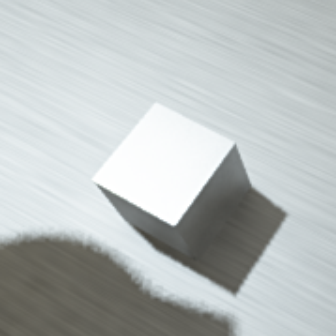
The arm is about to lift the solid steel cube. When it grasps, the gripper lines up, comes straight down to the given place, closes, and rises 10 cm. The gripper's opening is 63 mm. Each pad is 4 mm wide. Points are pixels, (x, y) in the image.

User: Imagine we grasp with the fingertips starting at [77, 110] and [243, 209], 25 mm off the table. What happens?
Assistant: It's held firmly, and lifts cleanly.
